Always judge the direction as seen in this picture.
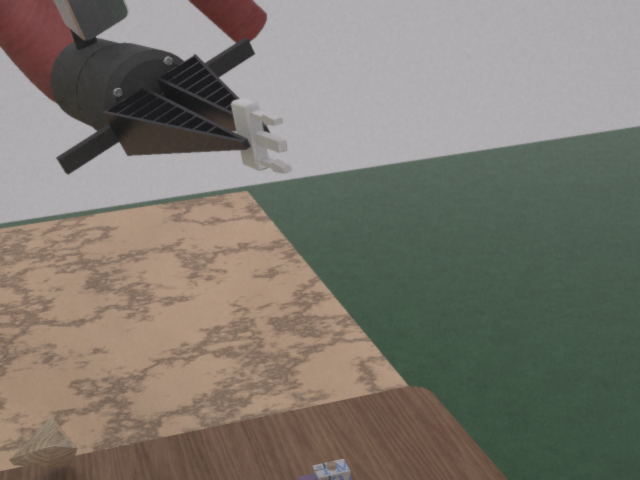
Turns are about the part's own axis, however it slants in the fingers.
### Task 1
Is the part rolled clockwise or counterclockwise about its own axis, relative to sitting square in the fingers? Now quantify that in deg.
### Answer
16 degrees clockwise
